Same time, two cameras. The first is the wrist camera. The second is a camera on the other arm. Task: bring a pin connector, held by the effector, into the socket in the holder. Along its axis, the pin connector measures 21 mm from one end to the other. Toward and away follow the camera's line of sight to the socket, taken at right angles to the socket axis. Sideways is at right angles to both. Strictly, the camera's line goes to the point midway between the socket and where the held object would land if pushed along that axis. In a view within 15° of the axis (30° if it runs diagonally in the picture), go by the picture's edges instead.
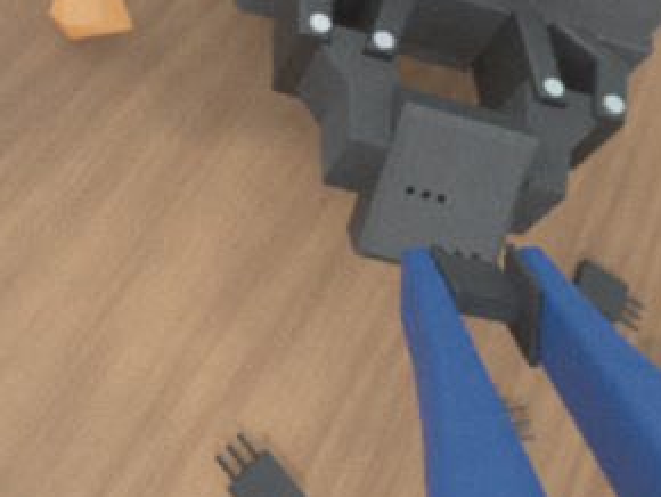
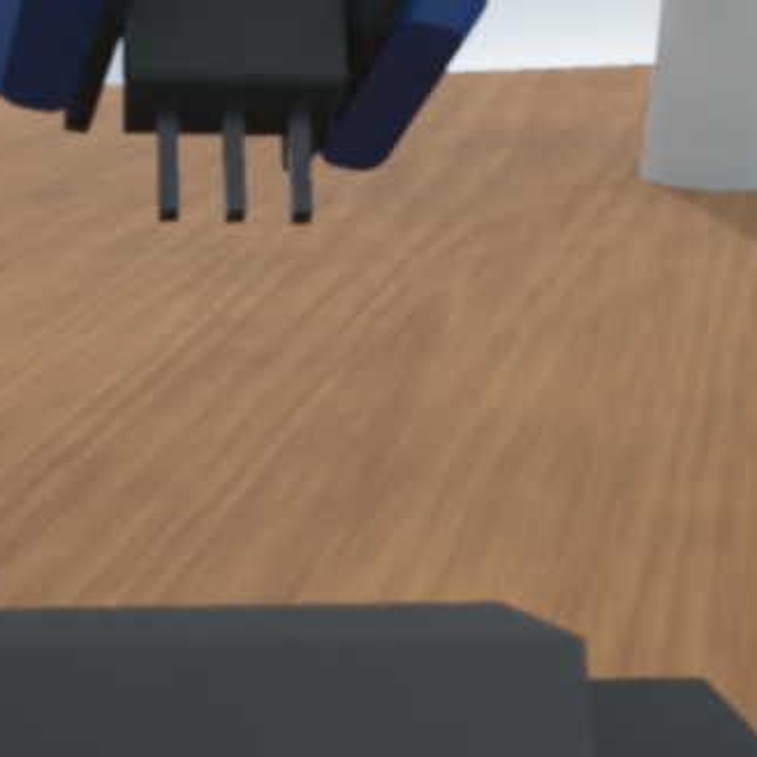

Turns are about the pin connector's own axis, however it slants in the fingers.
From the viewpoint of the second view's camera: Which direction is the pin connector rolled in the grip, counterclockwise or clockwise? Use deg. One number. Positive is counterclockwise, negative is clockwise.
+13

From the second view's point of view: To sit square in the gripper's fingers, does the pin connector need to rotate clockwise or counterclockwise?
clockwise
